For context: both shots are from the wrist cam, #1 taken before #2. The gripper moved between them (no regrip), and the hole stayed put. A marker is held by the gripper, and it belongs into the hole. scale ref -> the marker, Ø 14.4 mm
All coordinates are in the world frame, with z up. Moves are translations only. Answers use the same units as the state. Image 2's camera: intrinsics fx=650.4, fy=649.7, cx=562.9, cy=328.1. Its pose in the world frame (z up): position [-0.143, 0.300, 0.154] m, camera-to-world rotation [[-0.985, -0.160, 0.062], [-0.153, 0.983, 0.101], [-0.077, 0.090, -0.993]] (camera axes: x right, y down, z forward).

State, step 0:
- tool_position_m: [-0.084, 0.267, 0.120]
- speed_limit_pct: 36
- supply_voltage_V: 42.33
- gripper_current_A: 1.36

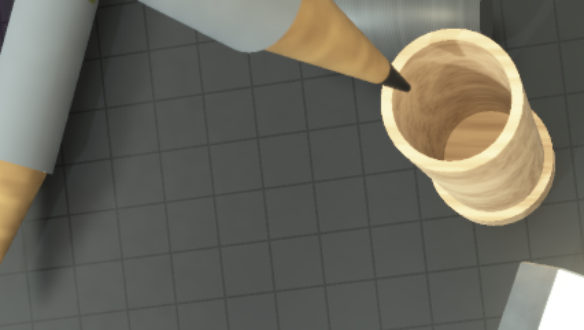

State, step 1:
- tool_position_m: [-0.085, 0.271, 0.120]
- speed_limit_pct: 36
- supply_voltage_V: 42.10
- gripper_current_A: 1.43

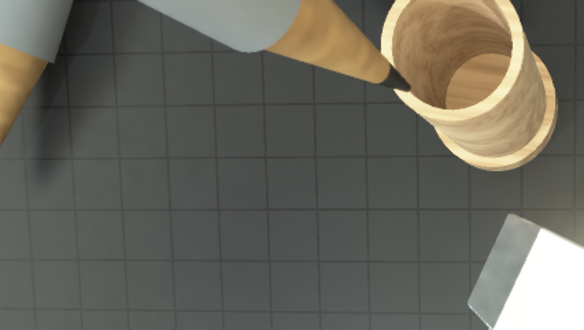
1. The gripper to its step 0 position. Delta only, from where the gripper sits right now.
[0.001, -0.004, 0.000]

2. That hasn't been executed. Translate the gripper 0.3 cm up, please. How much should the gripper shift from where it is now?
[0.000, 0.000, 0.003]
